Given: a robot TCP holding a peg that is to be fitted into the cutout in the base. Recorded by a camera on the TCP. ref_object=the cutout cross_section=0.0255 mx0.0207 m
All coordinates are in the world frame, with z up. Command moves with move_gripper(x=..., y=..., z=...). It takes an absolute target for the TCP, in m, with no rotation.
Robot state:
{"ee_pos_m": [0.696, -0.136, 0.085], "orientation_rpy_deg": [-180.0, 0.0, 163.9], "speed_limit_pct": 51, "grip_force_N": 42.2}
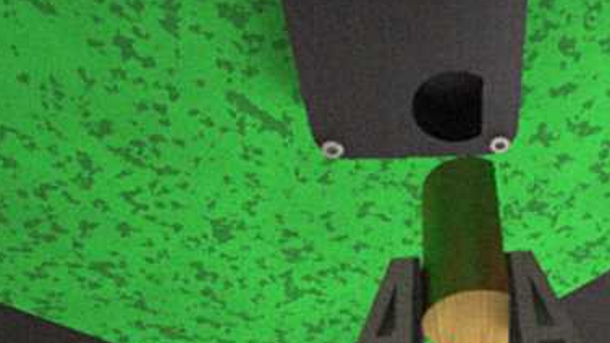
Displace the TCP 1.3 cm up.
move_gripper(x=0.696, y=-0.136, z=0.098)
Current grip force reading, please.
42.2 N
